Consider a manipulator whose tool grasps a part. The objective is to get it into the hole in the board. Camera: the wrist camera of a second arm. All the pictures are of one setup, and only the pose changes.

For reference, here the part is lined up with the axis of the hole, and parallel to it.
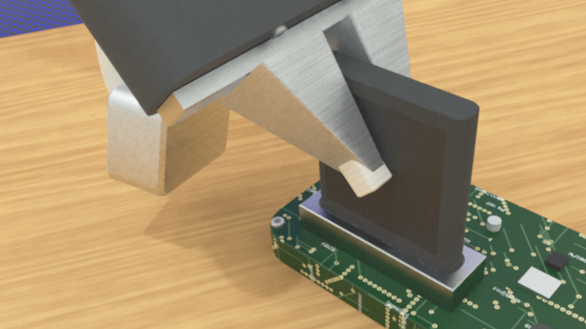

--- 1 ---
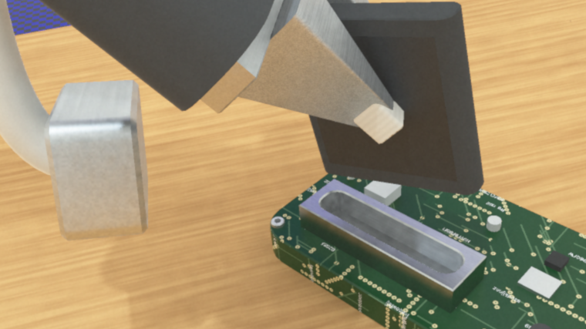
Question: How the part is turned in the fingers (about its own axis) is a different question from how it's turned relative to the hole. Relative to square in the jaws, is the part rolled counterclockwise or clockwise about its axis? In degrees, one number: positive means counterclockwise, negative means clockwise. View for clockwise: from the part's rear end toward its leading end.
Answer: -24.7

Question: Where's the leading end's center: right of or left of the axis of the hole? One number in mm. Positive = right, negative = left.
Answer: +3.4

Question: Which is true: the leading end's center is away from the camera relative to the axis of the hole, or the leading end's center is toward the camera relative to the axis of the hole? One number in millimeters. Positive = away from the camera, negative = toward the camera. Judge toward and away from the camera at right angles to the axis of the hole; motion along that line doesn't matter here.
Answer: +4.1

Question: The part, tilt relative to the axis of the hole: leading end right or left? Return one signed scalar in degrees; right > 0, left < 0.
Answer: +11.3

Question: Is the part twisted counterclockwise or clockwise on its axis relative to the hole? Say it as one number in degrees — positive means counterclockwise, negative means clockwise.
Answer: +10.5

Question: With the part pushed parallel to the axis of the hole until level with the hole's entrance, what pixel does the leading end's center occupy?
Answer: [398, 220]

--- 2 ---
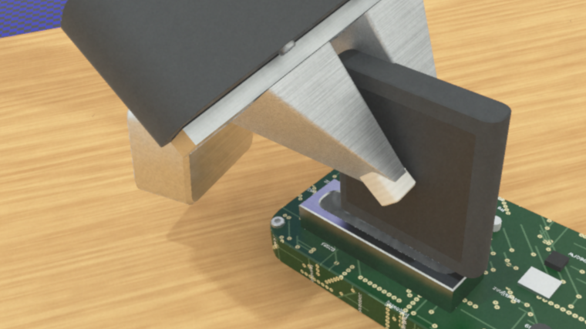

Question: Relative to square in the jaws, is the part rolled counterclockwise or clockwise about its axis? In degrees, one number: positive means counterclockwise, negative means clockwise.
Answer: 0.0

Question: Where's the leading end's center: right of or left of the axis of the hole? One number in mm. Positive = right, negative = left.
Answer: +7.1

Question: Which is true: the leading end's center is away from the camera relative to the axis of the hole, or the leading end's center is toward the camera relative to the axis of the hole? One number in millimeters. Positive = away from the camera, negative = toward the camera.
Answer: -5.7

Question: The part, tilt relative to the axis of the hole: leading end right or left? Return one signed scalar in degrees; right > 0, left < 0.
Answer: 0.0

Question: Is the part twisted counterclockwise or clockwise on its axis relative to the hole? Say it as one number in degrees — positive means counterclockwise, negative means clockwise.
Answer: -1.0

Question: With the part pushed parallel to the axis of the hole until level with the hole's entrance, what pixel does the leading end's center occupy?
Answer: [409, 241]

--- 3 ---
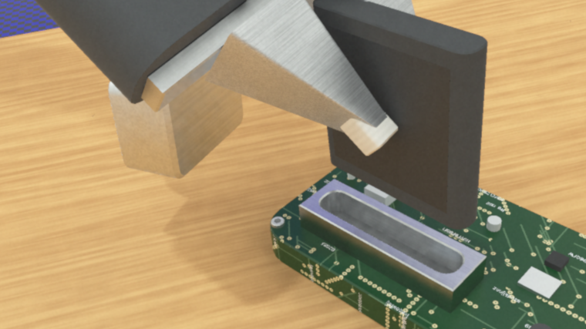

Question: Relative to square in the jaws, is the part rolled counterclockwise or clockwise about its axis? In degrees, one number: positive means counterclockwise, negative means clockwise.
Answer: -4.2

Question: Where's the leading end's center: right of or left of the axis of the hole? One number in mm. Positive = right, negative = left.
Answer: +3.1

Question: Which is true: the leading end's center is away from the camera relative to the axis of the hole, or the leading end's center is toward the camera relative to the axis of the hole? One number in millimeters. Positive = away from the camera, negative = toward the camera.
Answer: -2.5

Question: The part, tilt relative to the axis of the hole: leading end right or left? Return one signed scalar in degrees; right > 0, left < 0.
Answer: +2.8

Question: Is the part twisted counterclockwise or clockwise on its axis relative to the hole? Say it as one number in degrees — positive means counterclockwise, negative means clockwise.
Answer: -4.1

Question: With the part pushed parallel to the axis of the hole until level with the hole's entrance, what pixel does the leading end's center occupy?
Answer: [397, 234]

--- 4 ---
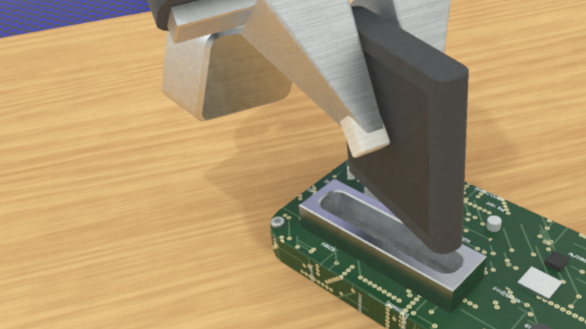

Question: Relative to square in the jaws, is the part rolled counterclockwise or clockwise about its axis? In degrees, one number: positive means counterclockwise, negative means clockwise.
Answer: +1.5

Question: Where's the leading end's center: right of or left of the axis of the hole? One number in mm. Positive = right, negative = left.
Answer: +4.0

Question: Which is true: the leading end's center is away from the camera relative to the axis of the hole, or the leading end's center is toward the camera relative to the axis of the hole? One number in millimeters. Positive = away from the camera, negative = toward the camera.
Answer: -2.9

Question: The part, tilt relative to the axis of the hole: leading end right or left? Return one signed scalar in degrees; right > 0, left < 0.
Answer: +3.0

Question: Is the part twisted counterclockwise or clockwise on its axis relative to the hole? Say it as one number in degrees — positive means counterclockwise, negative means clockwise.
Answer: -20.3

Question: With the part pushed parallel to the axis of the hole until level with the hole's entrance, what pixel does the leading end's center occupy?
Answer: [399, 235]

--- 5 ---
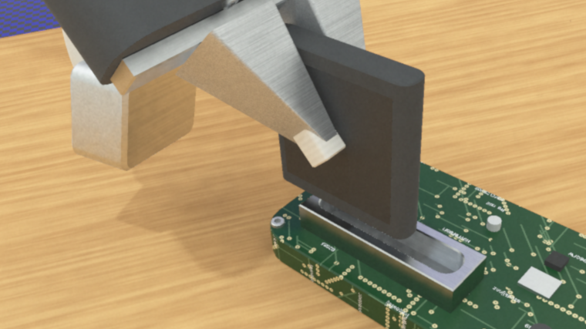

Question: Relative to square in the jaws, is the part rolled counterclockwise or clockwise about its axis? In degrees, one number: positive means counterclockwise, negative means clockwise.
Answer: 0.0

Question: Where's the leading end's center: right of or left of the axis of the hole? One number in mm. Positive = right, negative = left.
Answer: -13.5

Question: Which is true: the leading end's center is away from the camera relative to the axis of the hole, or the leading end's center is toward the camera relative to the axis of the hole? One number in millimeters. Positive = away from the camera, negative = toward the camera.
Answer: +7.8

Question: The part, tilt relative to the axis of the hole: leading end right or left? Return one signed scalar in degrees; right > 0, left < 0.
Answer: 0.0

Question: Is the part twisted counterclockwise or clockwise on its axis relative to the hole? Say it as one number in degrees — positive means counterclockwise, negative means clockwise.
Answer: +0.1

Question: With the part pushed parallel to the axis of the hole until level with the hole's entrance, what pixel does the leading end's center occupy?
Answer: [346, 213]

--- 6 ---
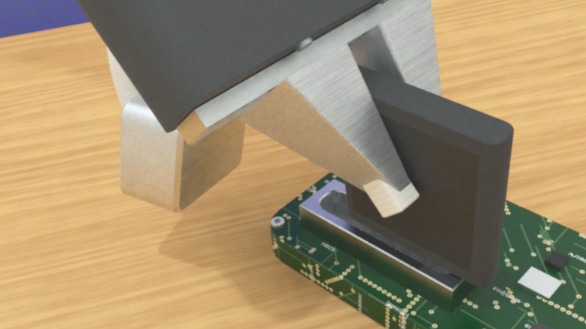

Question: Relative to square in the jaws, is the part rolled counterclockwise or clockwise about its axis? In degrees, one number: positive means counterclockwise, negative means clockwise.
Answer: 0.0

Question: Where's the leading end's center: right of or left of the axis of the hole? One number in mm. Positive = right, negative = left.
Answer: +9.9

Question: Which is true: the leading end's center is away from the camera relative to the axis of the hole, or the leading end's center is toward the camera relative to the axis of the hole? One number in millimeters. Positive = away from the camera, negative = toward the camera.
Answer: -6.6

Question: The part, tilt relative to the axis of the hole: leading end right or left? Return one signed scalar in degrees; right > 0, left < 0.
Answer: +2.7

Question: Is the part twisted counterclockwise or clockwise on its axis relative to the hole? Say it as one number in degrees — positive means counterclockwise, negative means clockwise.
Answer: 0.0

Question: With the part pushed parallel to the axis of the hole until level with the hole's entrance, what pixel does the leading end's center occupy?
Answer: [418, 244]

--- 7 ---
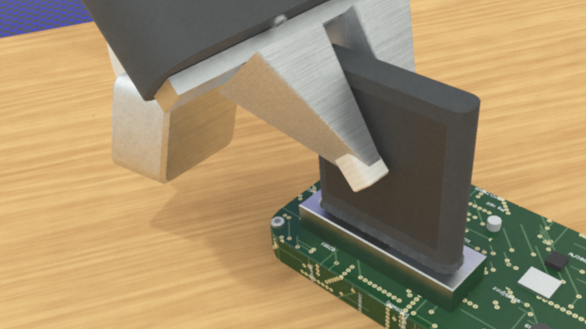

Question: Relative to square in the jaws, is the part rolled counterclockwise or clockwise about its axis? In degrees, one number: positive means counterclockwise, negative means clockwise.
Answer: +3.3

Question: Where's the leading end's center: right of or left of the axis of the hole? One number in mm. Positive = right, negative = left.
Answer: +0.1

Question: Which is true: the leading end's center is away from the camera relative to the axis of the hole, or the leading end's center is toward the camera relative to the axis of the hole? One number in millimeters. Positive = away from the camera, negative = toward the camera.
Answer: -0.2

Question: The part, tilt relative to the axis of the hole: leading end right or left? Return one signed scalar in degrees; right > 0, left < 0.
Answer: +0.1

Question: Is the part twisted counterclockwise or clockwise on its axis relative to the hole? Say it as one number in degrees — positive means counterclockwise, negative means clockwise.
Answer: 0.0

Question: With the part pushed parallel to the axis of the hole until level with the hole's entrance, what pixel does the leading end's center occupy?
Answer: [387, 229]
